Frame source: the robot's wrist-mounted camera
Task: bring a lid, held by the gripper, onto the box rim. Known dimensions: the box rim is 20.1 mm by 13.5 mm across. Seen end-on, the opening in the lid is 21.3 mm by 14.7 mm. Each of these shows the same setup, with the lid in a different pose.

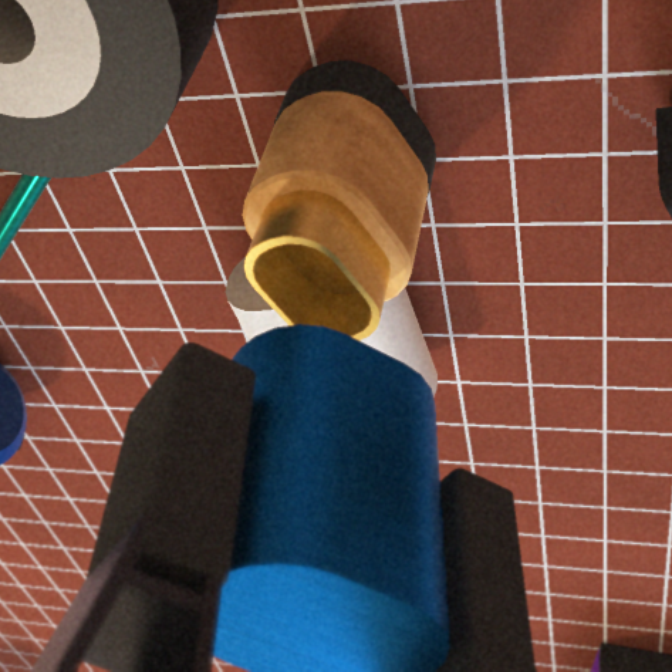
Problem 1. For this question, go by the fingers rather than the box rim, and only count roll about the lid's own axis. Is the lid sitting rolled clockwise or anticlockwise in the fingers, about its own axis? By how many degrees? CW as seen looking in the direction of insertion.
0°
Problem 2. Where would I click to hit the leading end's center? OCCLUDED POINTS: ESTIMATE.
[330, 394]

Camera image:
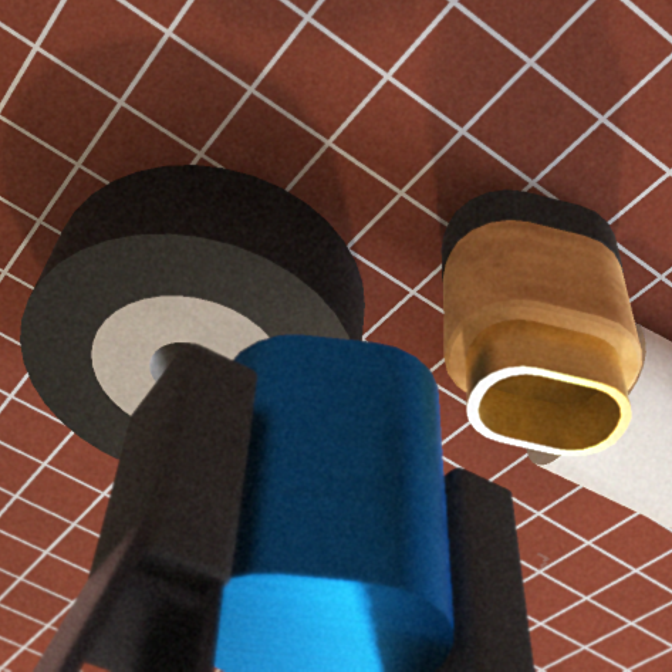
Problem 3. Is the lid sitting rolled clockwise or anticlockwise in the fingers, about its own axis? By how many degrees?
Anticlockwise, 27°
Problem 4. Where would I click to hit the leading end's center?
[330, 394]

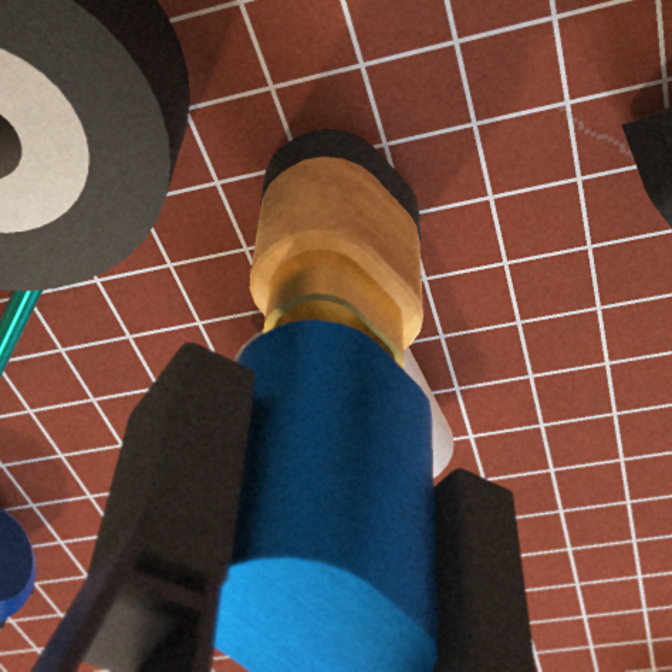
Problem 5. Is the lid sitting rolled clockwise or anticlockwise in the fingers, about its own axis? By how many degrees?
Clockwise, 20°
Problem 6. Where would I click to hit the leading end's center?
[334, 396]

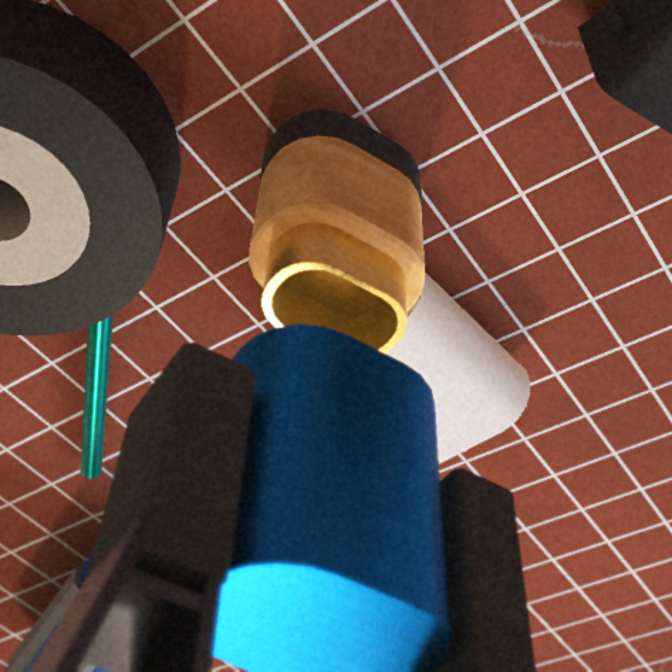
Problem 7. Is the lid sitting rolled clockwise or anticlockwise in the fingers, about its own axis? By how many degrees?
0°
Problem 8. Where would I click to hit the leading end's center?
[330, 394]

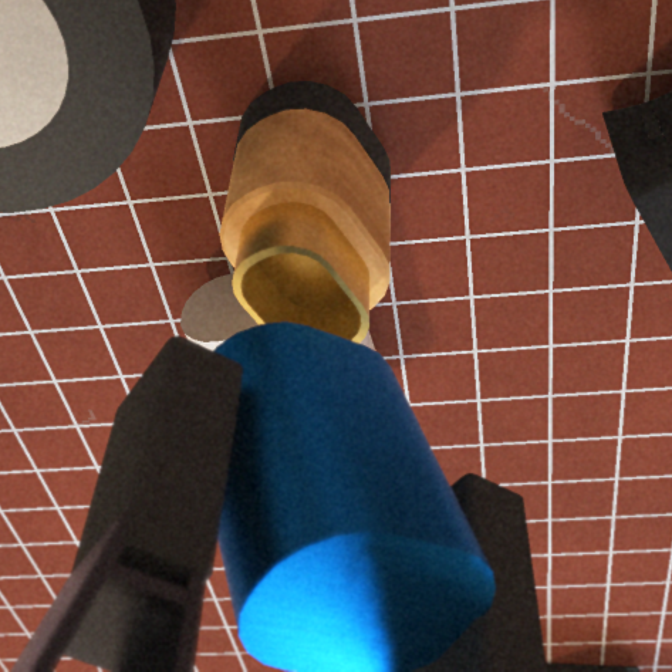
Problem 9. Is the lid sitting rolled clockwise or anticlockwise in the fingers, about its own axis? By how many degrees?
Anticlockwise, 2°
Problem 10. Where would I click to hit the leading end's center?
[294, 394]

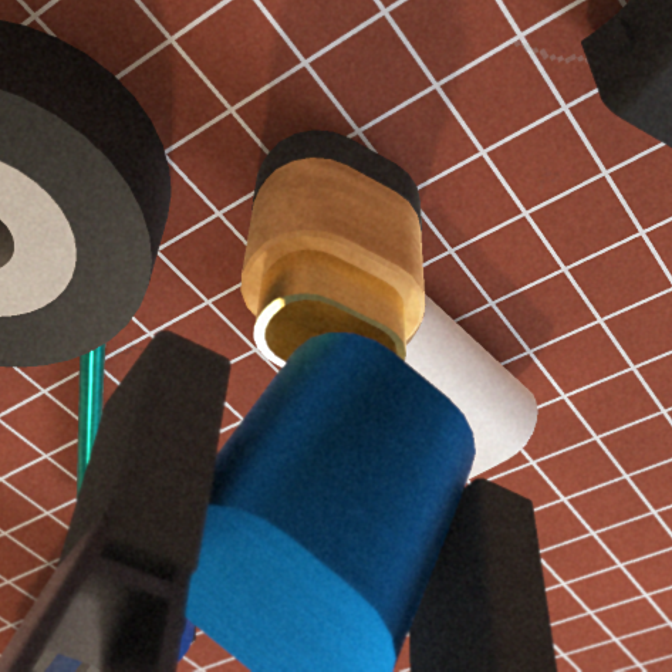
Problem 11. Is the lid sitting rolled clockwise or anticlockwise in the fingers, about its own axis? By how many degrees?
0°
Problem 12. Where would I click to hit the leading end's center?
[375, 418]

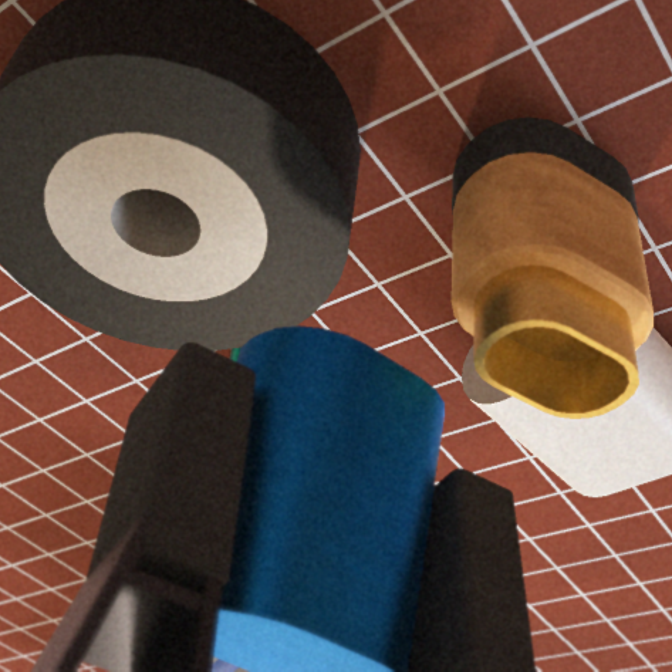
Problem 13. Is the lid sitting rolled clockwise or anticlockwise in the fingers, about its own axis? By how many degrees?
Clockwise, 8°
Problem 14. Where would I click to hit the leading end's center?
[342, 384]

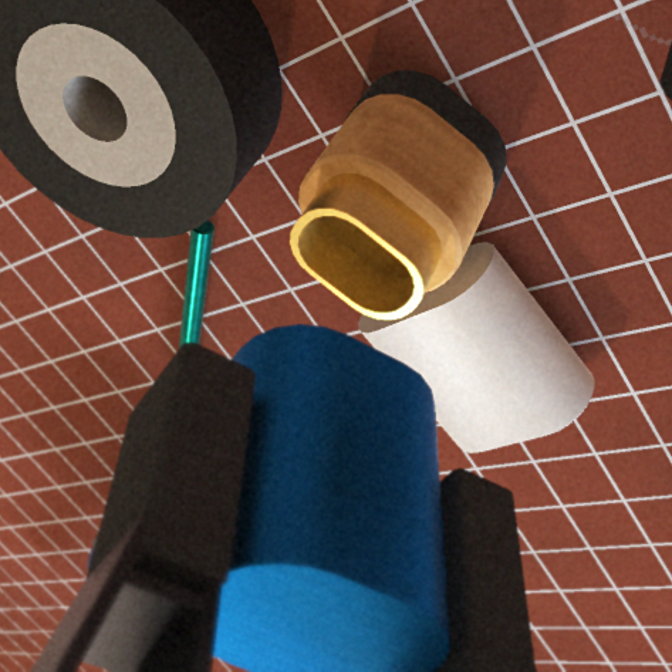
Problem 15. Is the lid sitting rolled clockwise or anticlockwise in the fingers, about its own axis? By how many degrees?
0°
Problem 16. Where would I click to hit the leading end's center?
[330, 394]
